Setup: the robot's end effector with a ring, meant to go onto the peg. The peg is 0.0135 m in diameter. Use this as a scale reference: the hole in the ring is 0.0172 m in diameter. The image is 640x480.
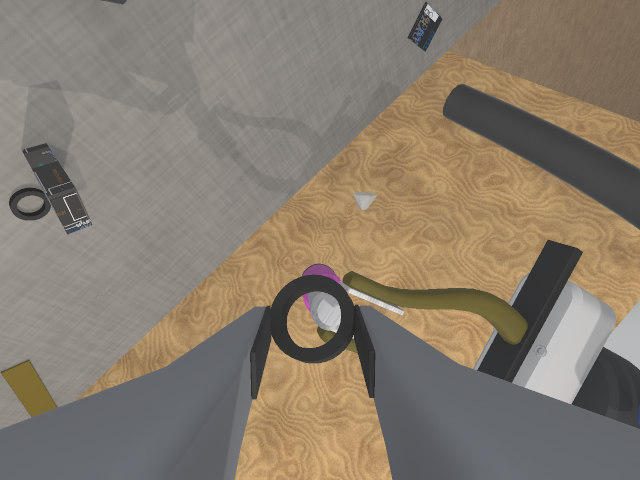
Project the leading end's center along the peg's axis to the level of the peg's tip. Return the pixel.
(313, 312)
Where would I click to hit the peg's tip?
(332, 311)
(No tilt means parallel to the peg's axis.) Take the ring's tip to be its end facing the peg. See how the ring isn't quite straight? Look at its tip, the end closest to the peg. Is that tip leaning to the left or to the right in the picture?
Right
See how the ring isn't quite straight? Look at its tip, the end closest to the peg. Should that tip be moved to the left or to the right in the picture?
Left
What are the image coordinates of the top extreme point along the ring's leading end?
(319, 280)
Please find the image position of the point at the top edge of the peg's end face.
(332, 296)
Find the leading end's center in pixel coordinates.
(315, 320)
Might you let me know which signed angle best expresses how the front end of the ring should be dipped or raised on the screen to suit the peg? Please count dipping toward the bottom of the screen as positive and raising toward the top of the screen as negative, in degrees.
-24°
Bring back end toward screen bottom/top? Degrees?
Toward screen bottom, 24°
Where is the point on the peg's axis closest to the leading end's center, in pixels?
(336, 319)
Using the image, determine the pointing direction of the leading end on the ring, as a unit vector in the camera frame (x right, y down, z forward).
[0.23, 0.38, 0.90]
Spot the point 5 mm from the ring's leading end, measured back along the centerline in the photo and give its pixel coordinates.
(310, 316)
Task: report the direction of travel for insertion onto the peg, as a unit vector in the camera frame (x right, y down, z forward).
[-0.07, -0.04, 1.00]
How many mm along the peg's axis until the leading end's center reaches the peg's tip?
Unclear from nearly end-on: probably 6 to 21 mm. A look from the side would help.
